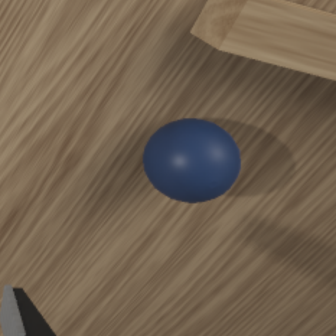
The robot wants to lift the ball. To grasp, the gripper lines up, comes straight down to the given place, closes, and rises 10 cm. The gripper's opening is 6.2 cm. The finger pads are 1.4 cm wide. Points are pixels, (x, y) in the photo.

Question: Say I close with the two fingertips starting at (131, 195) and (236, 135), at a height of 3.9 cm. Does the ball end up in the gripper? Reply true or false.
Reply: false
